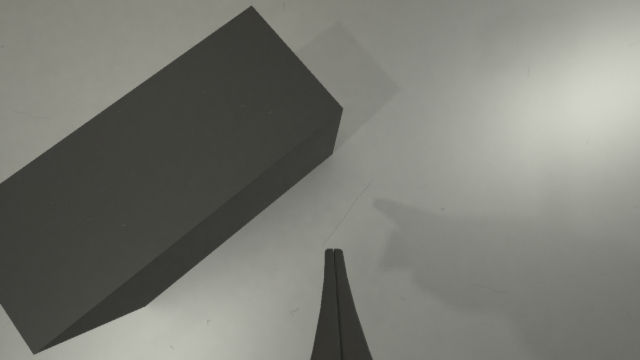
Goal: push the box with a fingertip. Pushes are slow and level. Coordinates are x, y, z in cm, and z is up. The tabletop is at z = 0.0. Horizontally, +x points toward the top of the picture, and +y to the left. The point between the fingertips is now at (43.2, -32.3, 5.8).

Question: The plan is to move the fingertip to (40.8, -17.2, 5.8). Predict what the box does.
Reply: It slides, and turns clockwise by about 15° (seen from above).

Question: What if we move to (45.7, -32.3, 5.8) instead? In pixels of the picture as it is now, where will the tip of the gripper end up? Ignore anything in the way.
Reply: (333, 201)

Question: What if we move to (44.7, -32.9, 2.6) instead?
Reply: (340, 223)

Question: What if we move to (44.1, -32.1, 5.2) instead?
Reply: (330, 233)

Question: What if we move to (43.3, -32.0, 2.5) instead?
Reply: (326, 246)

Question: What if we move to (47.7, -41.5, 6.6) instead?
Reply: (519, 159)

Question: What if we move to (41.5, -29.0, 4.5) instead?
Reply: (269, 283)
